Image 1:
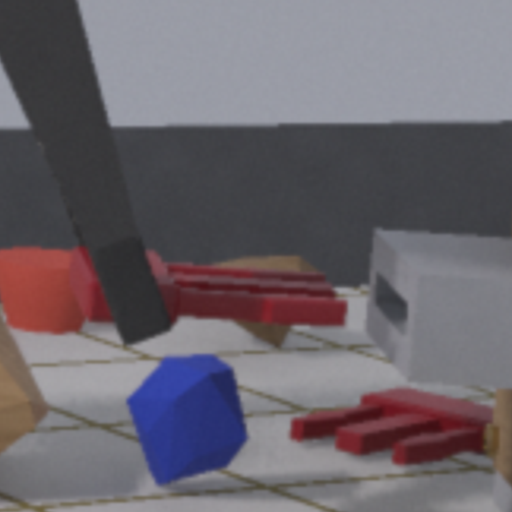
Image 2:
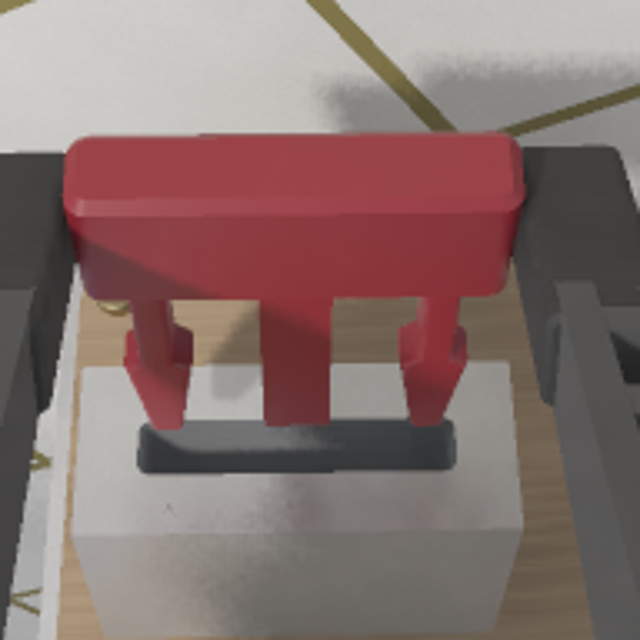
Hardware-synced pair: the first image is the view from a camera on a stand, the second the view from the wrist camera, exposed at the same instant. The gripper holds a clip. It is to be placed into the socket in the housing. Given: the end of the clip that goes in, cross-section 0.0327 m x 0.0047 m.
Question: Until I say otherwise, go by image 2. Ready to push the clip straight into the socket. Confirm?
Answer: Yes. It's lined up and straight, so slide it straight in.
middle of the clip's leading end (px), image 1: (334,300)
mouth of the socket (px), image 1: (390,303)
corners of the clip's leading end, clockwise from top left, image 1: (323,272), (348,302), (345,328), (320,297)
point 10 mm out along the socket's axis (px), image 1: (335,300)
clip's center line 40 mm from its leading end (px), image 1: (111,285)
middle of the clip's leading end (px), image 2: (296,406)
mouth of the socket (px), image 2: (297,445)
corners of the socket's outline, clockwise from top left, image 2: (138,421), (454,416), (458,470), (136,475)
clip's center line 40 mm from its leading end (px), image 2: (294,205)
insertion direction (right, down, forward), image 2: [-0.01, 0.57, 0.82]
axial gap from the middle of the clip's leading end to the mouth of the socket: 10.2 mm
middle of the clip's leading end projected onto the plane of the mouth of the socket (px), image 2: (297,445)
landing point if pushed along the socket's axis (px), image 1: (390,303)
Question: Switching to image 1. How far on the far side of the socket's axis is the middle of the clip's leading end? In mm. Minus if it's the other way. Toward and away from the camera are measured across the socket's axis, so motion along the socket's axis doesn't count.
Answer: 0.0
